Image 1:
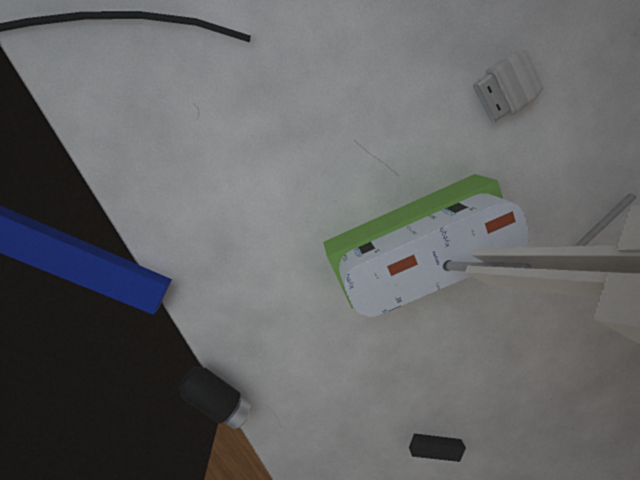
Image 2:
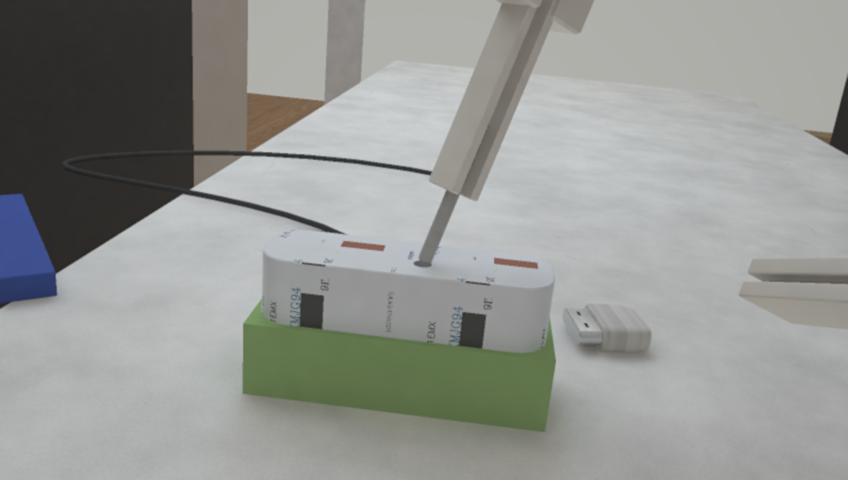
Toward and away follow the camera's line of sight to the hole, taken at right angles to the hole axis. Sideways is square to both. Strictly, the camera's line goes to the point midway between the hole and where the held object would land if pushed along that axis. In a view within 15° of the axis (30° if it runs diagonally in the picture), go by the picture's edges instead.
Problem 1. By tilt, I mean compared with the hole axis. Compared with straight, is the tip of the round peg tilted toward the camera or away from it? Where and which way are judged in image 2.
The tip is tilted 14° toward the camera.
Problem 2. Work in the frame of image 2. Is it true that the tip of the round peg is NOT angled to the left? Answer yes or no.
no
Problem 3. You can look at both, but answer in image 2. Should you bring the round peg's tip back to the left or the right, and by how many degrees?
The right, 17°
